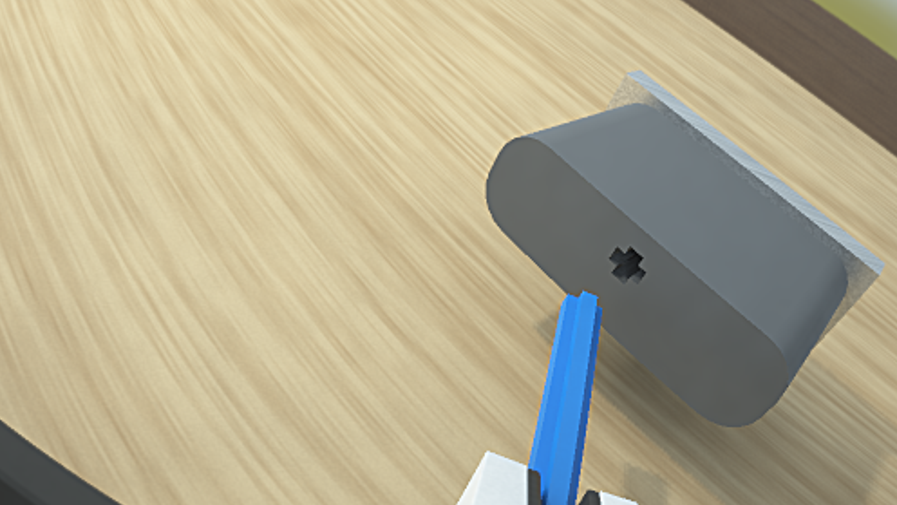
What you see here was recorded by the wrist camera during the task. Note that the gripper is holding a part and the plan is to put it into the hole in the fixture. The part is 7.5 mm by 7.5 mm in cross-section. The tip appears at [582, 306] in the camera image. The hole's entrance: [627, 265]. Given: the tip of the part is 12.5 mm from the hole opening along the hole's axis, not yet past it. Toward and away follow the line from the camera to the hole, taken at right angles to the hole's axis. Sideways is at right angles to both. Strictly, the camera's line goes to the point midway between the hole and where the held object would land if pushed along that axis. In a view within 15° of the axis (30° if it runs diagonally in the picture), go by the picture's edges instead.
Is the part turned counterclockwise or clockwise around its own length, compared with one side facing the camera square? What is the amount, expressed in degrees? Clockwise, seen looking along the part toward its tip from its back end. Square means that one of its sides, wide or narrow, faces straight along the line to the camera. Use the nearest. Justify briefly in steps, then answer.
Across its tip, its midline runs from [564, 298] to [599, 313]
Square to the camera, that would run from [563, 303] to [601, 308]
So it's rolled about 19° clockwise
So: Clockwise, 19°

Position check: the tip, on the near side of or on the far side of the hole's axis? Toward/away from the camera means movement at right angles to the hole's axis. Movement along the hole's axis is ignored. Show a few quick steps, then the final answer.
Tip at [582, 306], hole at [627, 265]
Gap along the axis ≈ 12.5 mm
Pushed straight in, it lands at [615, 283]
Its miss has a component of 20.4 px to the far side
Scale that way ≈ 3.8 px/mm
Offset = 20.4 / 3.8 = 5.4 mm
So: Far side

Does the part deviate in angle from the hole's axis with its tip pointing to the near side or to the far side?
Far side

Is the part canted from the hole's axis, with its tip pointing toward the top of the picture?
Yes
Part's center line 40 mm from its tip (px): [553, 471]
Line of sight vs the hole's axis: 37°
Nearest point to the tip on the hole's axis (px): [594, 287]
